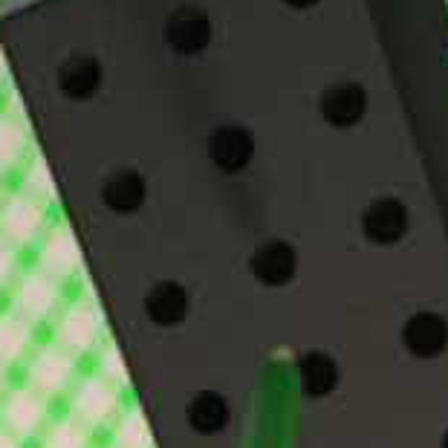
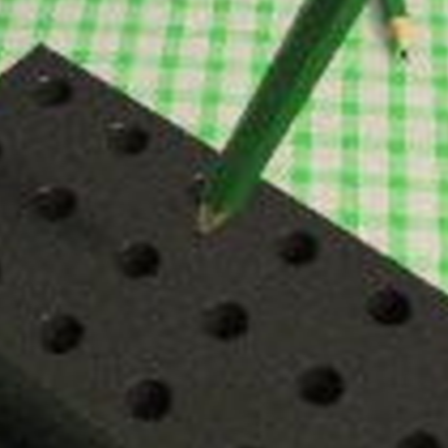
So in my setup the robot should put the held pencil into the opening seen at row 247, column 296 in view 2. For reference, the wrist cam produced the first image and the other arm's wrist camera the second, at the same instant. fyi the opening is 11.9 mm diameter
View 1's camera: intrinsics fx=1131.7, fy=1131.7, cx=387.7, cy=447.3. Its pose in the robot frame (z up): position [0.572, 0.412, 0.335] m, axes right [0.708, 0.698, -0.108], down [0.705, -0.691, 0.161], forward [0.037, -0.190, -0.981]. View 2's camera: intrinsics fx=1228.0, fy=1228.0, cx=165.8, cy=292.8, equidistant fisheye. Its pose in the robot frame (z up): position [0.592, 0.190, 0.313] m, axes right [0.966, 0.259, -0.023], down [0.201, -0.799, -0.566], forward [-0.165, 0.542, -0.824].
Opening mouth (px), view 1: (425, 334)
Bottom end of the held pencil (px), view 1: (284, 344)
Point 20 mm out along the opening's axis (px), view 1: (418, 340)
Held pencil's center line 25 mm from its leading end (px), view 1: (277, 385)
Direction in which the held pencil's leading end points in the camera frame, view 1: [-0.02, -0.43, 0.90]
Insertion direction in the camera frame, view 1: [0.11, -0.16, 0.98]
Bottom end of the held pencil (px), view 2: (198, 236)
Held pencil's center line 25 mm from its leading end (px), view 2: (226, 187)
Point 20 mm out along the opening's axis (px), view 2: (301, 199)
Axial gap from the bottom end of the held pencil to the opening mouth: 26.1 mm
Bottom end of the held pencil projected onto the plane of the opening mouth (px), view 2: (198, 297)
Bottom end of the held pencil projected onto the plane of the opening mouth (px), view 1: (304, 337)
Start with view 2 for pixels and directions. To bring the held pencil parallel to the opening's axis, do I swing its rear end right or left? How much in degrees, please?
15 degrees left
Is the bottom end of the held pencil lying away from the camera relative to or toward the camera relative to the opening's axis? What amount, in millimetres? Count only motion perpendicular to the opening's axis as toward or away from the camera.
17.9 mm toward
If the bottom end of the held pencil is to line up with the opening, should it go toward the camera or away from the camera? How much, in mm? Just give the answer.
17.9 mm away
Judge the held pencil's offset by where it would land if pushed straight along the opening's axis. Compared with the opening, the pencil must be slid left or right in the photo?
Right
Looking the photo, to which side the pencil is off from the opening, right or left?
Left
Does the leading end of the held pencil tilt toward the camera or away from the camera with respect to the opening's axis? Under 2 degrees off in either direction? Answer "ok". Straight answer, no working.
Away
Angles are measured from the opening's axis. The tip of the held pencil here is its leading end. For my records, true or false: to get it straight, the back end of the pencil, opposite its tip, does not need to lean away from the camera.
False
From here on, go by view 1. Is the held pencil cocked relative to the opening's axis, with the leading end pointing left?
Yes
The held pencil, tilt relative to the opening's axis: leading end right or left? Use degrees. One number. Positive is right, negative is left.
-7
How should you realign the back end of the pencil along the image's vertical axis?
Tilt it up
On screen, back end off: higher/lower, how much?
Lower, 16°
